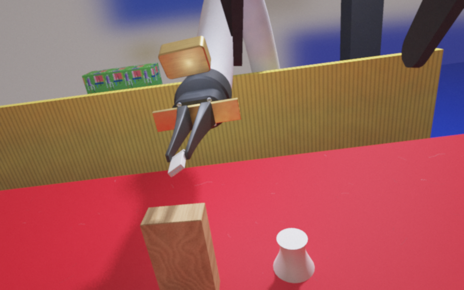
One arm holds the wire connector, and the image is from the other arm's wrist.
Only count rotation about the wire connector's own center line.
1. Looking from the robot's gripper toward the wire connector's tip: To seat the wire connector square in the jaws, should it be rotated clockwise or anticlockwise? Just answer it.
Anticlockwise

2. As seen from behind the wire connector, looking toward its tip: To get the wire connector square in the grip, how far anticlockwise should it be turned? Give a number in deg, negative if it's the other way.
26

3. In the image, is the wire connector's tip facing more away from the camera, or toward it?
Toward

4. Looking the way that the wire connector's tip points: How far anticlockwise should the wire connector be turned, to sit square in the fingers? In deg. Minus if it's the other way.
26

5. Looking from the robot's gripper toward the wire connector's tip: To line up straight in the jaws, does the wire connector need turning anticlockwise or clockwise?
Anticlockwise
